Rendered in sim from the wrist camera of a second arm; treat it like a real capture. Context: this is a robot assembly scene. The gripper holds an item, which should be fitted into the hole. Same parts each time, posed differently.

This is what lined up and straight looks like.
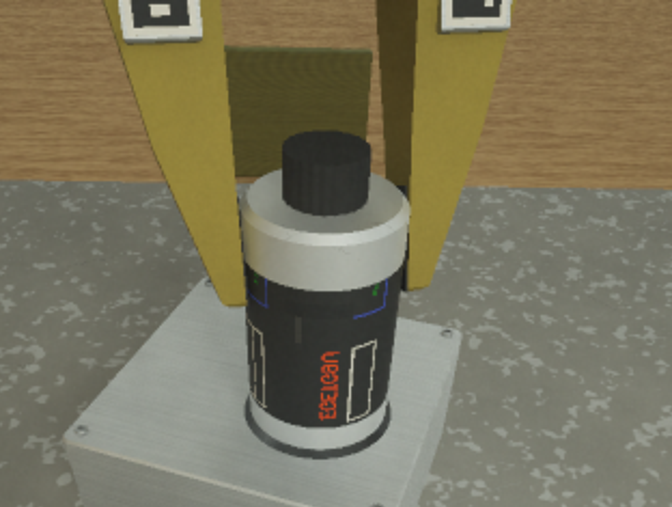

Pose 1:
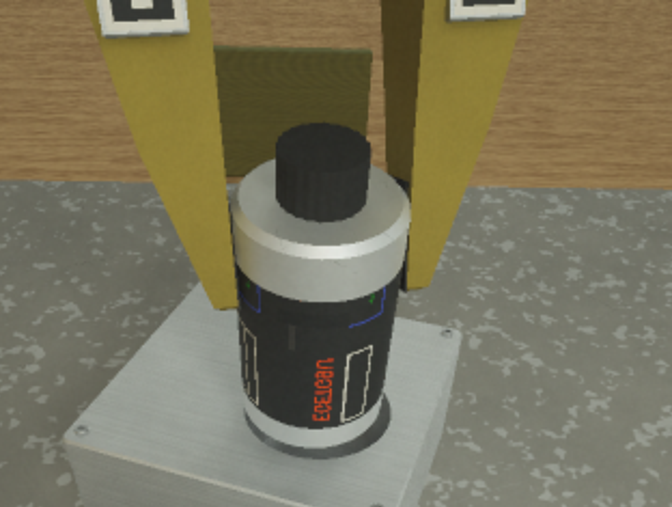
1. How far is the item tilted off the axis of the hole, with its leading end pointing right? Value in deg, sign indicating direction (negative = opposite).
-1
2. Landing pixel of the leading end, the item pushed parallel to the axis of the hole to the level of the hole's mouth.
[311, 412]
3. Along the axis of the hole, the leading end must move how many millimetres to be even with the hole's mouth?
5.3 mm

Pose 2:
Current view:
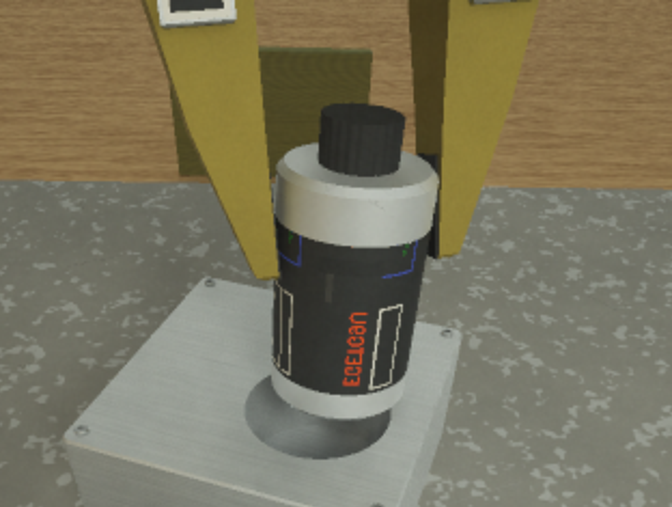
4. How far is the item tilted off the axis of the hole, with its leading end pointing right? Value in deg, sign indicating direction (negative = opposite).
-2
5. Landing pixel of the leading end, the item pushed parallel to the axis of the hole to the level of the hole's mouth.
[336, 392]
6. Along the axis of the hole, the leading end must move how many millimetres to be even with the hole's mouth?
2.7 mm

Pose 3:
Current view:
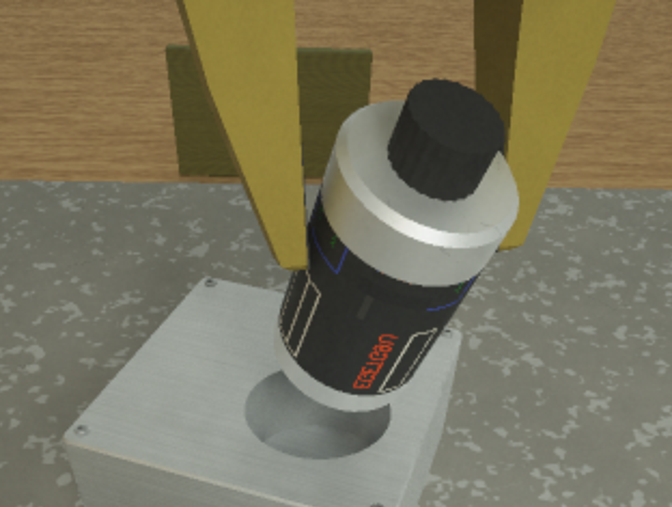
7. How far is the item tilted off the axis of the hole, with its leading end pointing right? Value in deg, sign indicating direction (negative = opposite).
-15
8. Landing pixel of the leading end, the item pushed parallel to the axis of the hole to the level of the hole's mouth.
[338, 408]
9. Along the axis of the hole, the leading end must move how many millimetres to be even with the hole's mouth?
21.4 mm

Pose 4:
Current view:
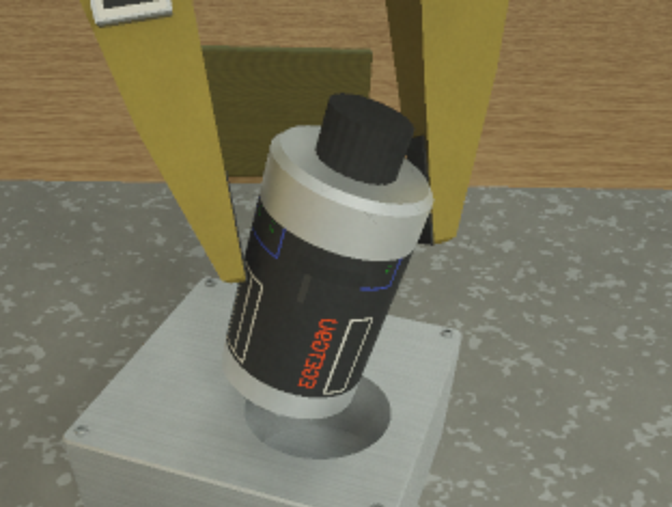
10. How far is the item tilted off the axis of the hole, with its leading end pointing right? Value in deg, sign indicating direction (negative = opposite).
-15
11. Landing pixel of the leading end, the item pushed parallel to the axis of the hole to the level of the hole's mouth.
[287, 398]
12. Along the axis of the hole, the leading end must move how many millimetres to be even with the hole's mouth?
8.8 mm
